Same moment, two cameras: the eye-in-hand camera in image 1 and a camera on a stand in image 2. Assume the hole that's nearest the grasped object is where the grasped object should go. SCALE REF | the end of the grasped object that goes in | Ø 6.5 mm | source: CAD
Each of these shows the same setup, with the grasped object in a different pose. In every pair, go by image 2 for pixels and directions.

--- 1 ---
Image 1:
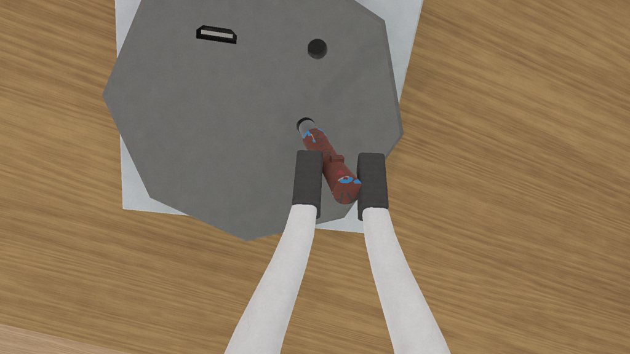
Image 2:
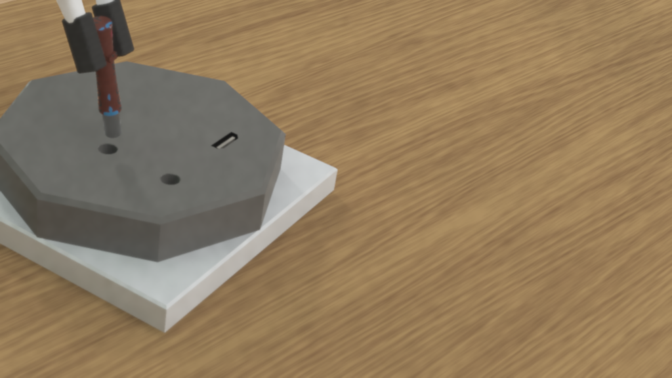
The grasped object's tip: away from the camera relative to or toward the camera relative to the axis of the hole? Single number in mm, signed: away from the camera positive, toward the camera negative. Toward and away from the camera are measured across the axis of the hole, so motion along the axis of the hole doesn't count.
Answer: -1
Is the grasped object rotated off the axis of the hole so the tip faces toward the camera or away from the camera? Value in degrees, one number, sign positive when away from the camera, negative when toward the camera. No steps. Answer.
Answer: 8
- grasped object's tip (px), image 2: (113, 132)
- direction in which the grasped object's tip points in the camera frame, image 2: [-0.04, 0.73, 0.68]

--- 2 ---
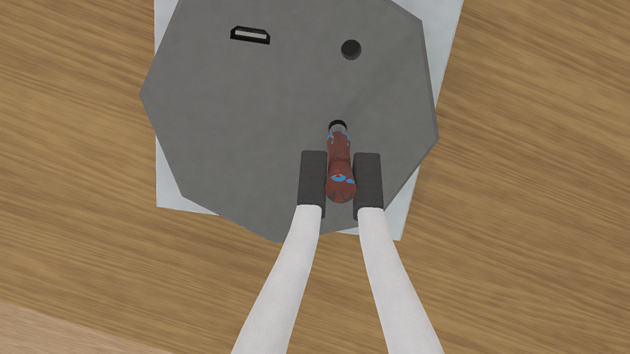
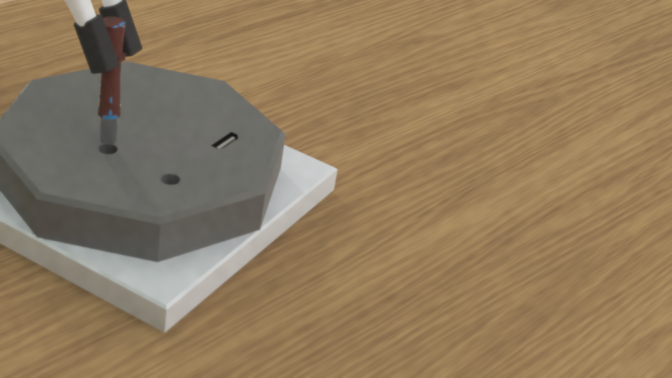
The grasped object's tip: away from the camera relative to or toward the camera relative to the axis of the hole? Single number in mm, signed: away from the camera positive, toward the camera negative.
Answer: 0
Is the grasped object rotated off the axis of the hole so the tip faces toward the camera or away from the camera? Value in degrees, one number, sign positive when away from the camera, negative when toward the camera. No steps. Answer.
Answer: 0
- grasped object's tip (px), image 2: (108, 140)
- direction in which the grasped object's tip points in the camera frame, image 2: [-0.15, 0.82, 0.56]
